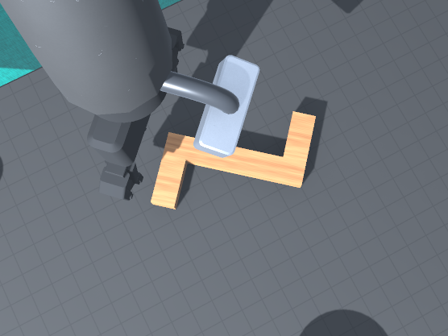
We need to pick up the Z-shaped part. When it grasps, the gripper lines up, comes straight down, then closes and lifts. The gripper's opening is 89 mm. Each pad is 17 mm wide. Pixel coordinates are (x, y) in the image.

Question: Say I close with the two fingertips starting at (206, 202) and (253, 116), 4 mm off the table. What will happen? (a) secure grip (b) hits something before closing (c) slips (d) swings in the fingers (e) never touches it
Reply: a
